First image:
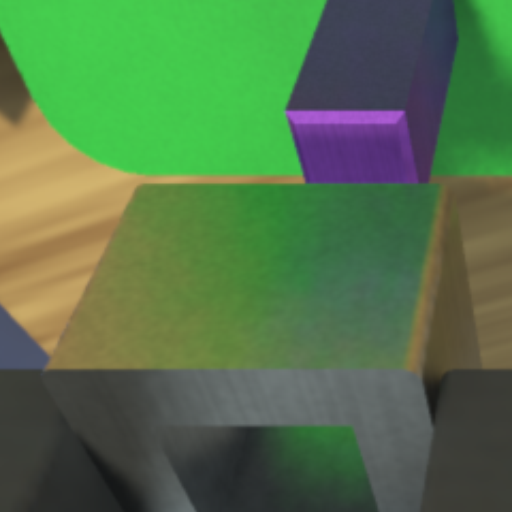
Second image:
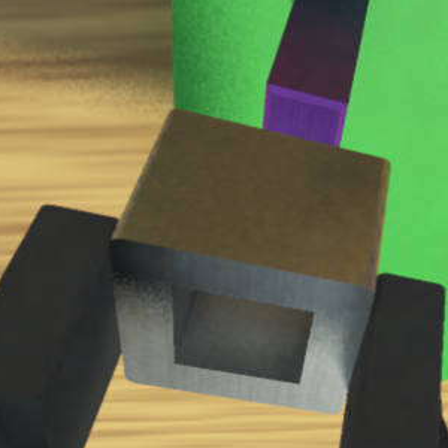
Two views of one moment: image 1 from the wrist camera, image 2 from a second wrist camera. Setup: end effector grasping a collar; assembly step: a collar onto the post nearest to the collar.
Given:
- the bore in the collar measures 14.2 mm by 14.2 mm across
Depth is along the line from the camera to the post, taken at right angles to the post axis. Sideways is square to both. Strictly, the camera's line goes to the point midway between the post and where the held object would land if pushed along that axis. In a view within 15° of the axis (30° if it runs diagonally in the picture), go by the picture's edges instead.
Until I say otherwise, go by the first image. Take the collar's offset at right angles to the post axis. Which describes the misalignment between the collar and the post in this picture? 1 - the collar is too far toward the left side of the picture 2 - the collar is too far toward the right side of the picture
2

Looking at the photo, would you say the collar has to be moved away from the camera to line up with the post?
No

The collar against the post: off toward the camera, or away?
away
